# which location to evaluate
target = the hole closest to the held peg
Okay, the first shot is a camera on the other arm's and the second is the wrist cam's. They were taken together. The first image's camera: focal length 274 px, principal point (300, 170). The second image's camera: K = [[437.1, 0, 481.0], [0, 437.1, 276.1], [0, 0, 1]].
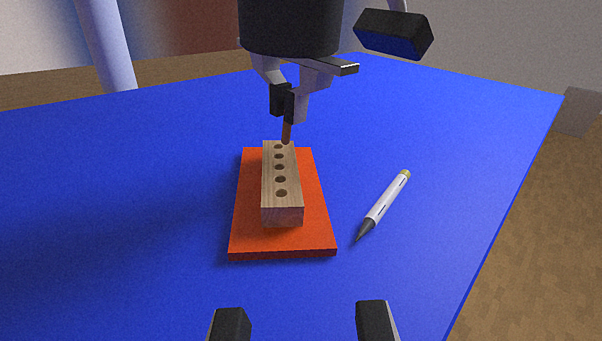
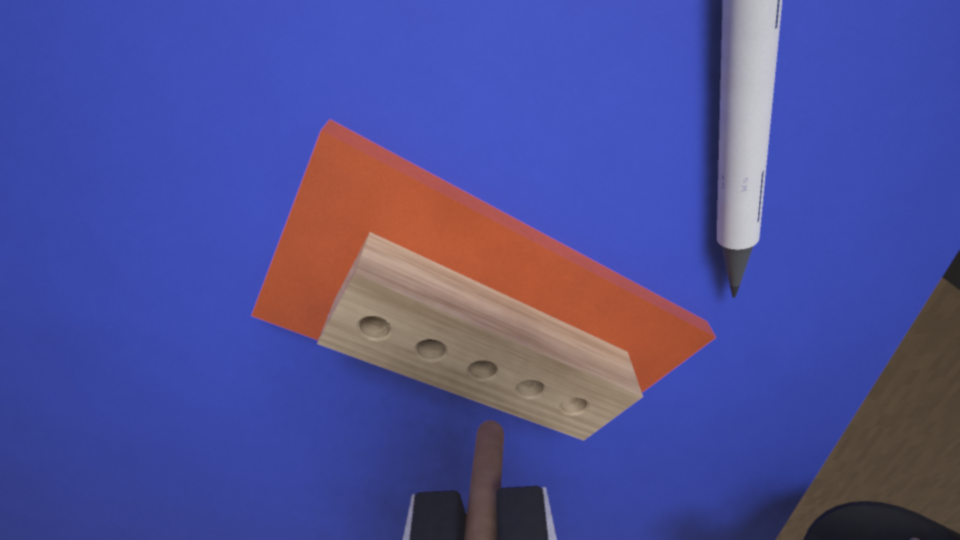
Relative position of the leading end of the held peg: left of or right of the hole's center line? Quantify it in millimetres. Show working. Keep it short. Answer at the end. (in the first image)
Tip at (285, 144), hole at (279, 166)
Gap along the axis ≈ 22.0 mm
Pushed straight in, it lands at (284, 166)
Its miss has a component of 5.4 px right
Scale that way ≈ 1.13 px/mm
Offset = 5.4 / 1.13 = 4.8 mm
Answer: right, 4.8 mm

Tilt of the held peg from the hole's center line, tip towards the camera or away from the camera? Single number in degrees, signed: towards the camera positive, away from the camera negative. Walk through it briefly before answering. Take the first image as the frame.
Tip at (285, 144)
10 mm back along its center line: (286, 133)
If it were straight, that would be at (285, 133)
The difference has a component of 0.9 px away from the camera
At about 0.54 px/mm, that's 0.9 / 0.54 = 1.7 mm
Its back end leans asin(1.7 / 10) = 10° that way, so its tip points towards the camera
Answer: 10

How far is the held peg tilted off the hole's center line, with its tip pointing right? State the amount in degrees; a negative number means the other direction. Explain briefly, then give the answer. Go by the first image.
Tip at (285, 144)
10 mm back along its center line: (286, 133)
If it were straight, that would be at (285, 133)
The difference has a component of 0.9 px right
At about 1.21 px/mm, that's 0.9 / 1.21 = 0.7 mm
Its back end leans asin(0.7 / 10) = 4° that way, so its tip points left
Answer: -4

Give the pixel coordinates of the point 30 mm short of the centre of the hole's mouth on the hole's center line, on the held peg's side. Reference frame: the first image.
(279, 136)

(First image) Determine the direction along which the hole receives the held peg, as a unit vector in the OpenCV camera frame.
[-0.06, 0.83, 0.55]

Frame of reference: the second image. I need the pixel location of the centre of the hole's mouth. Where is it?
(482, 371)

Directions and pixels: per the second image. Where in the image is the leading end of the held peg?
(491, 424)

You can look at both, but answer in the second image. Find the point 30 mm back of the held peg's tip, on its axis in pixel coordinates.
(481, 532)

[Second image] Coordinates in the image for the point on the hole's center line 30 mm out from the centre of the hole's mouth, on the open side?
(483, 459)

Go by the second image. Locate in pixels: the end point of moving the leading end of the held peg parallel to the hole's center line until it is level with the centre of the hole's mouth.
(490, 362)

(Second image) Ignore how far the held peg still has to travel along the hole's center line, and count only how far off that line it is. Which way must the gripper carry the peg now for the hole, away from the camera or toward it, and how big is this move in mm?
Away from the camera, 4.2 mm.

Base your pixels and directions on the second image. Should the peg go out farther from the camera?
Yes

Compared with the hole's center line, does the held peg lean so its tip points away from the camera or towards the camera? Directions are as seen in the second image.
away
